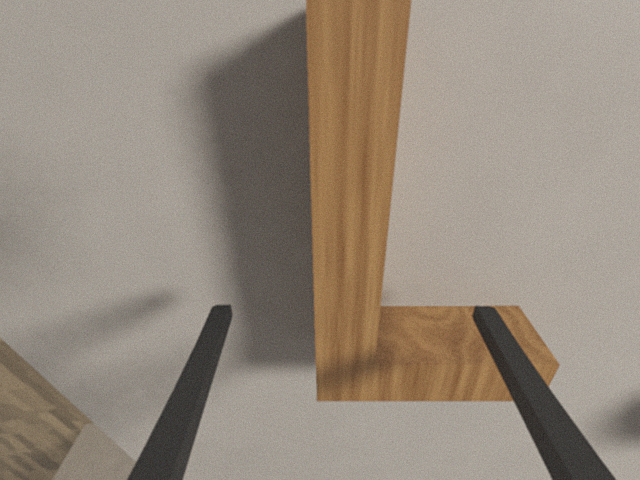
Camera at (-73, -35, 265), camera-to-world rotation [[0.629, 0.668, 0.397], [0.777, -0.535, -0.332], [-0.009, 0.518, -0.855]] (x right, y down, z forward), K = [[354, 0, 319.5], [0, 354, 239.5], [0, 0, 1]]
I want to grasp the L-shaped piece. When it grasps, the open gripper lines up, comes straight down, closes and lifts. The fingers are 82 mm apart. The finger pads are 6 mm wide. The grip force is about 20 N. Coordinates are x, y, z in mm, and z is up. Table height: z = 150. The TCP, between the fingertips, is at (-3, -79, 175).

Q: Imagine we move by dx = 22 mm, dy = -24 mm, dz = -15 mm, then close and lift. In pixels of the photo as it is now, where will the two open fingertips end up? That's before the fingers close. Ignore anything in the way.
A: (237, 341) and (431, 342)

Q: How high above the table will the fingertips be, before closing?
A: 9 mm

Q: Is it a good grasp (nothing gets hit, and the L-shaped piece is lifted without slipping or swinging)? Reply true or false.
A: false

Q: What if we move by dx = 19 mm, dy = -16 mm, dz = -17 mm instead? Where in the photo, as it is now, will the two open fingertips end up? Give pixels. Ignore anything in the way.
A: (247, 326) and (444, 327)
